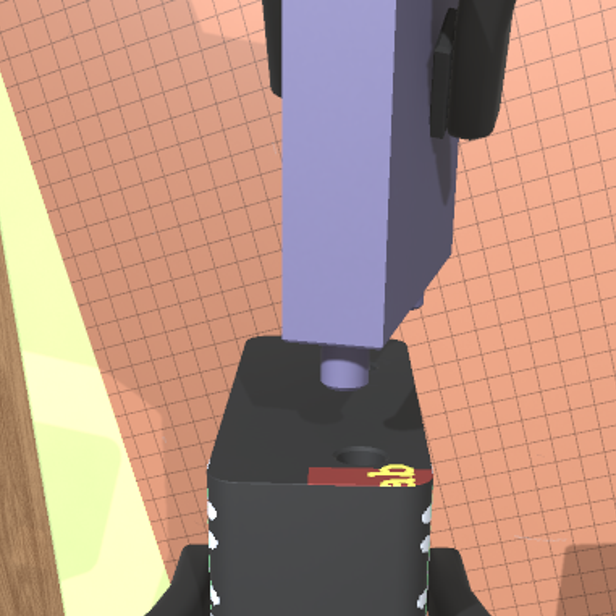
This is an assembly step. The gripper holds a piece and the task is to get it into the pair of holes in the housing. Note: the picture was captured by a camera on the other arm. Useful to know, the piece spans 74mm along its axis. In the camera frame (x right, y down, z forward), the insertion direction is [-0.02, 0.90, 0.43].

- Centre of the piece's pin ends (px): [378, 341]
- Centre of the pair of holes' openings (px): [358, 405]
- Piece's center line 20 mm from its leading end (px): [383, 202]
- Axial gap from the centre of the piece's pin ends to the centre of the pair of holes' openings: 9.7 mm
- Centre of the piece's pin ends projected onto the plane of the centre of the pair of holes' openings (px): [376, 403]
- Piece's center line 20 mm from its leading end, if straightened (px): [382, 202]
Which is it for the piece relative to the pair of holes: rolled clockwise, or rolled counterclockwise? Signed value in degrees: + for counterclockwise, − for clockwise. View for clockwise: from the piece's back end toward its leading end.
-13
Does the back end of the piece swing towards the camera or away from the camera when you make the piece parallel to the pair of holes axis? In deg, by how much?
1° away
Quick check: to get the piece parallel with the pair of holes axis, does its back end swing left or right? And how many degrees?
0°
